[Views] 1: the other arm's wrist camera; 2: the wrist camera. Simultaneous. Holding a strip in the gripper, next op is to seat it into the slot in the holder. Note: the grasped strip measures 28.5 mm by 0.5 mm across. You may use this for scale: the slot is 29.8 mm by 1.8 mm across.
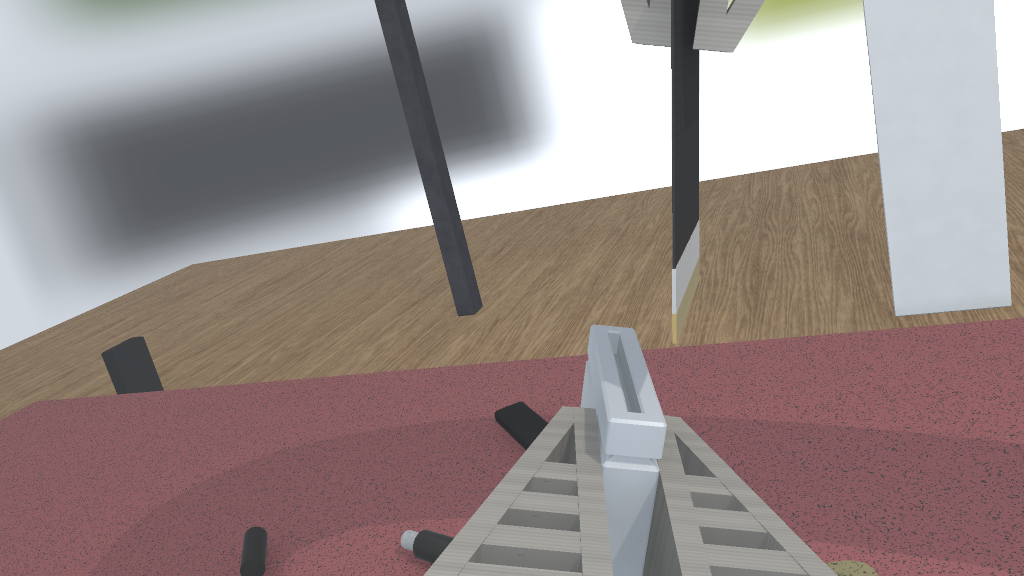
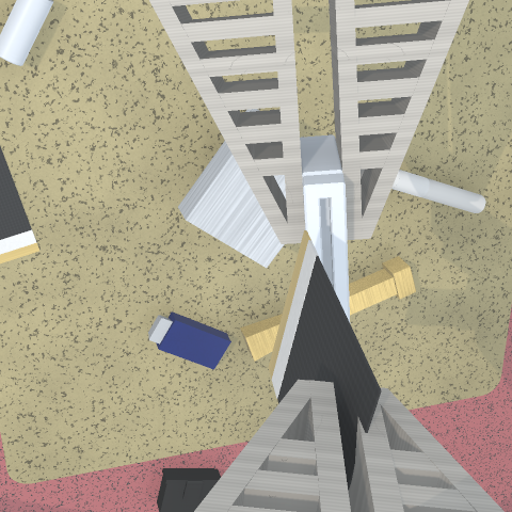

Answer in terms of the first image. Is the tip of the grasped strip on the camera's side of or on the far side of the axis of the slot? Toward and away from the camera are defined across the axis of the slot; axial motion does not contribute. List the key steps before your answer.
The first image: leading end at x=687, y=308, slot at x=623, y=366
The second image: leading end at x=286, y=301, slot at x=328, y=271
Let g be the gap along the axis, d the offset away from the first image's camera, and s the offset to the right in the first image
s ≈ 7.8 mm
In the first image it looks 9.8 mm out along the axis: 0.93 g + 0.38 d - 0.01 s = 9.8
In the second image it looks 4.4 mm out along the axis: 0.47 g + 0.85 d - 0.24 s = 4.4
Solving: g = 9.8 mm, d = 1.9 mm
Final answer: Far side

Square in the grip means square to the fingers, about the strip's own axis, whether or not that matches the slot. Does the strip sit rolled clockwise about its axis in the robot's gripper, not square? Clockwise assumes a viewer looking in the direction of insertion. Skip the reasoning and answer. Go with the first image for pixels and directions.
Yes

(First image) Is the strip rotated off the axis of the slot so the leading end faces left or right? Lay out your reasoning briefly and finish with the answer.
Leading end at x=687, y=308
30 mm back along its center line: x=687, y=97
If it were straight, that would be at x=721, y=97
The difference has a component of 34.6 px left
At about 7.61 px/mm, that's 34.6 / 7.61 = 4.5 mm
Its rear end leans asin(4.5 / 30) = 9° that way, so its leading end points right
Final answer: Right

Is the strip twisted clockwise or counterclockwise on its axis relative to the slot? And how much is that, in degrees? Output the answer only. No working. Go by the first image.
17° clockwise
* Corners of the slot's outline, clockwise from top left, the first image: x=608, y=331, x=619, y=332, x=642, y=412, x=628, y=410
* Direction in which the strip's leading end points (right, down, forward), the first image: [0.07, 0.96, 0.29]
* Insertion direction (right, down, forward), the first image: [-0.09, 0.95, 0.30]
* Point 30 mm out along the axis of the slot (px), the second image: x=340, y=359
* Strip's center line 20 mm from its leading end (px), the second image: x=308, y=362
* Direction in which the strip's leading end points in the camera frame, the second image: [-0.11, -0.44, 0.89]
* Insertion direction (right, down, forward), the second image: [0.05, -0.44, 0.90]
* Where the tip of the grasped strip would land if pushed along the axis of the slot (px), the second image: x=285, y=276
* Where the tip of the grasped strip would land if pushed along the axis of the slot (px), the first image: x=677, y=370

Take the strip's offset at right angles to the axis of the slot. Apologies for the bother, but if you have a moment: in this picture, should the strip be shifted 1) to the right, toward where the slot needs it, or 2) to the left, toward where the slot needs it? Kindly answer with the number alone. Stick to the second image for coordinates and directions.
1

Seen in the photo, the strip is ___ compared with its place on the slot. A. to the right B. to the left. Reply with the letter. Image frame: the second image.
B
